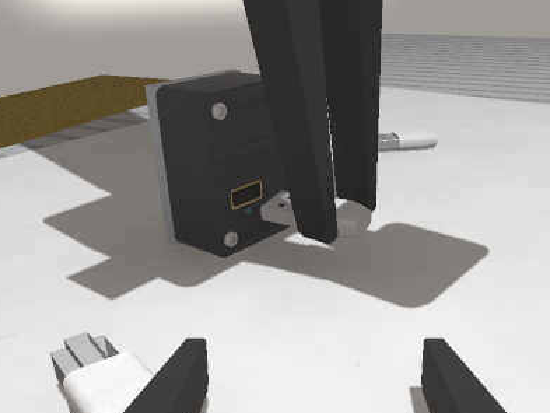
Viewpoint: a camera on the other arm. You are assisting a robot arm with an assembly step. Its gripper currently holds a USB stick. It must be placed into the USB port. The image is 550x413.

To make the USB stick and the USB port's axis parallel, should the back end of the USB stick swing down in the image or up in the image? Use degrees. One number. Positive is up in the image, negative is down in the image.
-4
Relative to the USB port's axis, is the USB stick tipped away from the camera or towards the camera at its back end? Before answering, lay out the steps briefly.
Tip at (271, 205)
30 mm back along its center line: (358, 222)
If it were straight, that would be at (350, 226)
The difference has a component of 7.4 px away from the camera
At about 1.9 px/mm, that's 7.4 / 1.9 = 3.9 mm
Its back end leans asin(3.9 / 30) = 7° that way, so its tip points towards the camera
Answer: Away
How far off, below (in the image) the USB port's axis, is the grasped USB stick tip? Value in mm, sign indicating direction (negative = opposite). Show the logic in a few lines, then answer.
Tip at (271, 205), USB port at (246, 194)
Gap along the axis ≈ 10.4 mm
Pushed straight in, it lands at (247, 198)
Its miss has a component of 3.5 px down in the image
Scale that way ≈ 3.19 px/mm
Offset = 3.5 / 3.19 = 1.1 mm
Answer: 1.1
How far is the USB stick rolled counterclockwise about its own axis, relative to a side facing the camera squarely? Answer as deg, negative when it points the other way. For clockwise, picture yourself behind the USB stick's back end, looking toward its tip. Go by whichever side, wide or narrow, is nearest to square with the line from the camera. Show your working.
Across its tip, its midline runs from (270, 198) to (272, 211)
Square to the camera, that would run from (273, 197) to (270, 212)
So it's rolled about 32° counterclockwise
Answer: 32
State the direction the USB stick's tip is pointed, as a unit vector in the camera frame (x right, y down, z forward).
[-0.86, -0.23, 0.46]
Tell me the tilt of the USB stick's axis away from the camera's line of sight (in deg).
57
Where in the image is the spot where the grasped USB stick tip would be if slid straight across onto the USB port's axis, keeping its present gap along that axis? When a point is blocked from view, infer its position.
(270, 201)
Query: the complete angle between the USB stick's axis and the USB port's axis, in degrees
8
